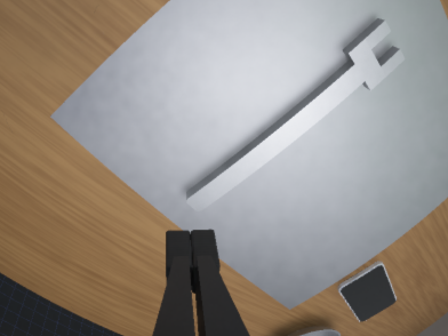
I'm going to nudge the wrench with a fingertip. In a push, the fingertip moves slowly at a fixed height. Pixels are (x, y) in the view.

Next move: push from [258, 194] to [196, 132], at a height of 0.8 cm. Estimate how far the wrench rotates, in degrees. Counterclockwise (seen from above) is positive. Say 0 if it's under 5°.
-29
